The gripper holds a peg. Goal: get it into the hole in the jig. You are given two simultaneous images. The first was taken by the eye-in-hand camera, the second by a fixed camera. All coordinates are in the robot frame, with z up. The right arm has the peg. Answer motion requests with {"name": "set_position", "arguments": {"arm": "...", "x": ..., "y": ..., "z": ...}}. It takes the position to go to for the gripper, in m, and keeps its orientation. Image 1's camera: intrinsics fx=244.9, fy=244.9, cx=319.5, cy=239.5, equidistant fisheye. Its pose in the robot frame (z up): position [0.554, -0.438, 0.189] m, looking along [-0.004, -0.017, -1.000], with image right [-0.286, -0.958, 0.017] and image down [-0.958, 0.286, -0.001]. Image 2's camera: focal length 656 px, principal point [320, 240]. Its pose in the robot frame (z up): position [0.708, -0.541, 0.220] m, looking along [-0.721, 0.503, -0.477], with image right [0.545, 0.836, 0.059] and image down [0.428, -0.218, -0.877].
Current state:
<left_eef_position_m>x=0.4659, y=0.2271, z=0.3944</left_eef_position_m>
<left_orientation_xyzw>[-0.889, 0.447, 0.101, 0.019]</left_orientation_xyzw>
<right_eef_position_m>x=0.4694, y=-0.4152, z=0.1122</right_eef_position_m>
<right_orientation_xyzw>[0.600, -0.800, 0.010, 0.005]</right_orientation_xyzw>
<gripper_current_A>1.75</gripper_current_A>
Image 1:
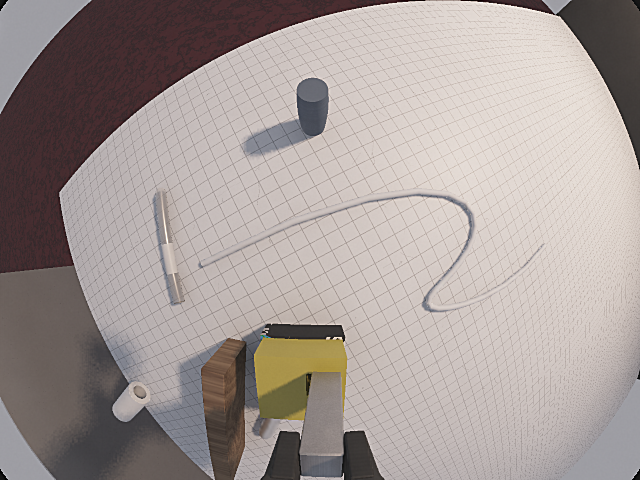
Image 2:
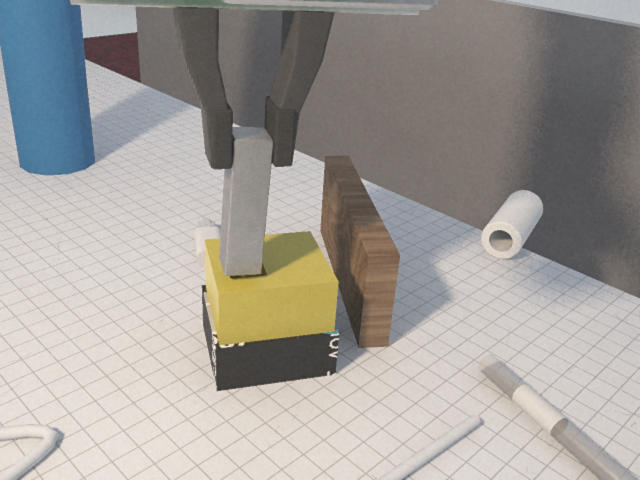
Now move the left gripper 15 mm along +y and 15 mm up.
{"name": "set_position", "arguments": {"arm": "left", "x": 0.4659, "y": 0.2421, "z": 0.4094}}
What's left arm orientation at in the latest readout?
[-0.889, 0.447, 0.101, 0.019]
